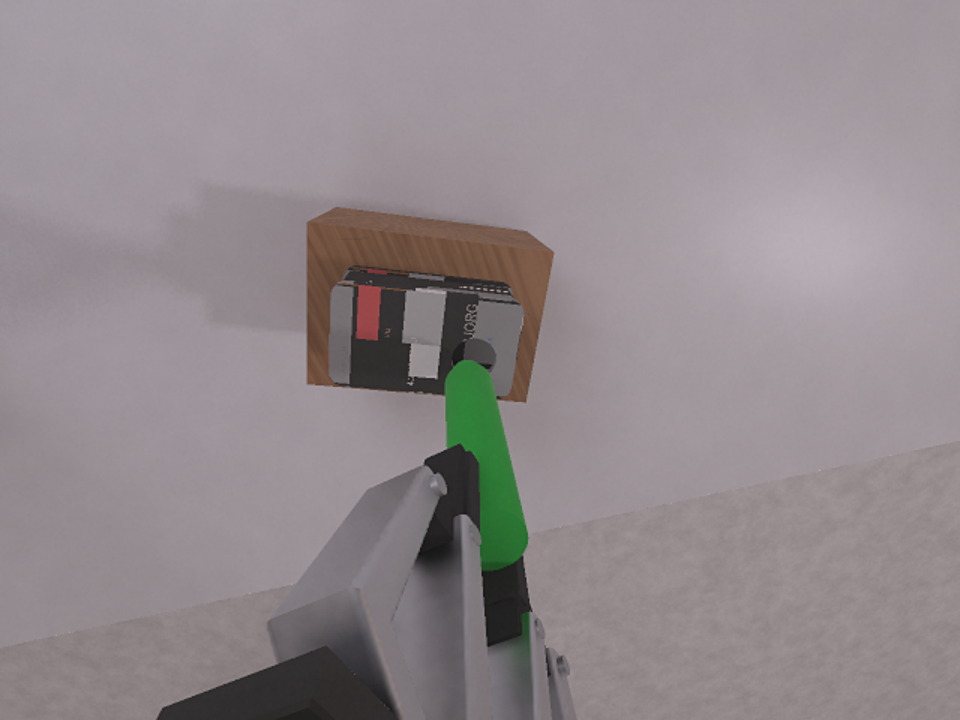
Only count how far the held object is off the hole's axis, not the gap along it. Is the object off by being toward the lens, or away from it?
Away from the lens, 1.2 mm.
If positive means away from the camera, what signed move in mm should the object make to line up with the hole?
-1.2 mm
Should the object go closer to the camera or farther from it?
Closer
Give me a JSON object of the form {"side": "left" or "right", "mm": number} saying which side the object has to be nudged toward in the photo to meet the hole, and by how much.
{"side": "right", "mm": 4.1}
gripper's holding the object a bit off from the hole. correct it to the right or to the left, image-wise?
to the right
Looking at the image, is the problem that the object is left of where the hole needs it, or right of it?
It's left of it.
